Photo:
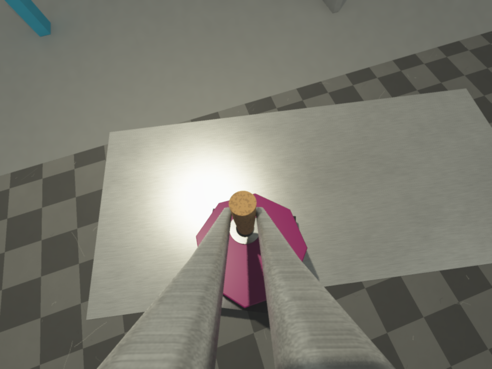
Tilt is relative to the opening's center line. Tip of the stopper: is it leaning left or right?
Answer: Right.
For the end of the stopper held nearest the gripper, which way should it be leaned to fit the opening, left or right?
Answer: right
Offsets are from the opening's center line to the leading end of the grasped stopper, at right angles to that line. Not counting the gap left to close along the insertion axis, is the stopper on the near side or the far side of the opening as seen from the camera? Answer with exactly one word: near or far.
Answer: near
